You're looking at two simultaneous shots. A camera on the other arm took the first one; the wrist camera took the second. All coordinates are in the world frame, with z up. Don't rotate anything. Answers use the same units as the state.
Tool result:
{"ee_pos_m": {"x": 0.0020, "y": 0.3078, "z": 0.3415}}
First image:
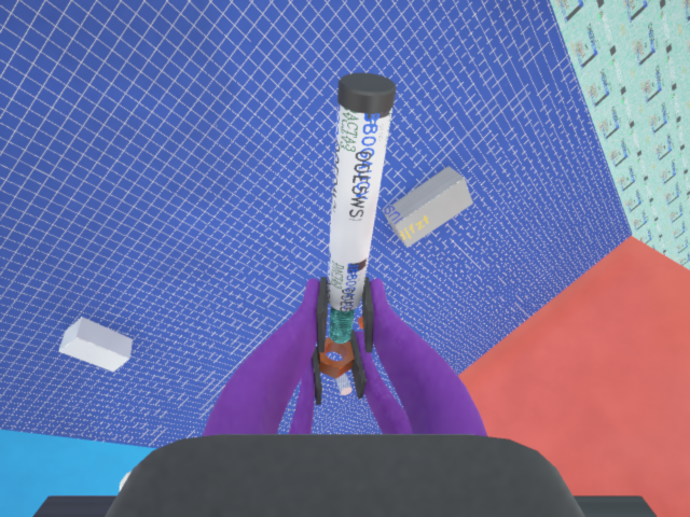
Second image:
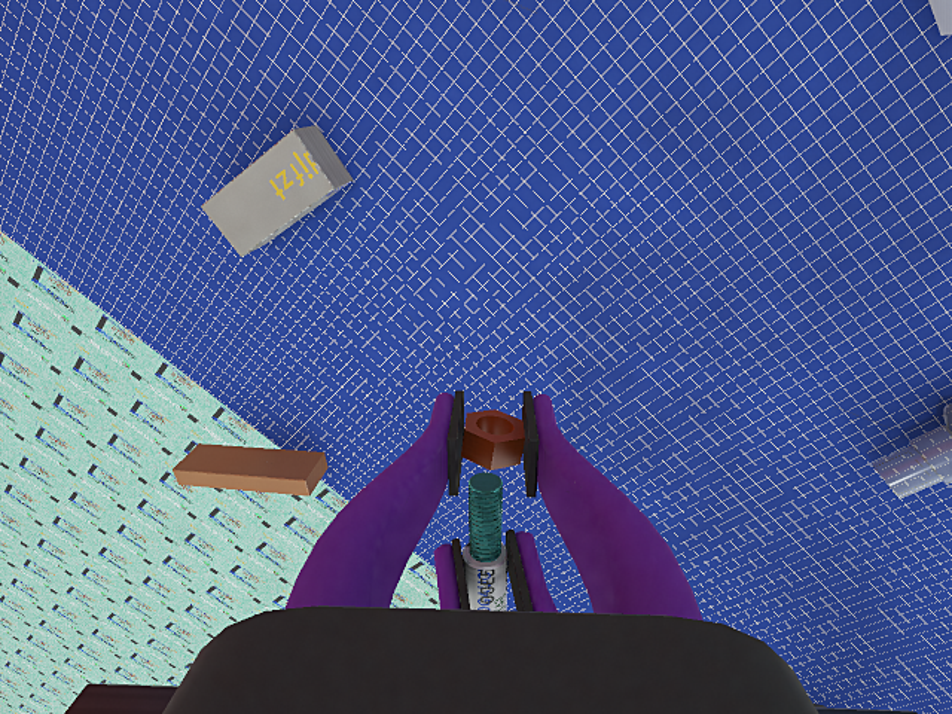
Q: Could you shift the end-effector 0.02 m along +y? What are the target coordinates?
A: {"x": 0.0020, "y": 0.3278, "z": 0.3415}
